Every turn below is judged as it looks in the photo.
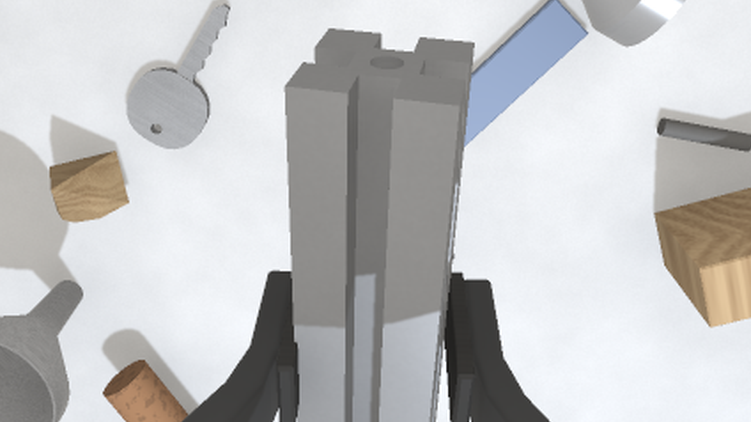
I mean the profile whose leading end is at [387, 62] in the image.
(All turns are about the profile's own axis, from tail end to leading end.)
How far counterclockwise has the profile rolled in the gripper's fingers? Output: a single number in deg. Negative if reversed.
-10

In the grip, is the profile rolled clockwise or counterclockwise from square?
clockwise
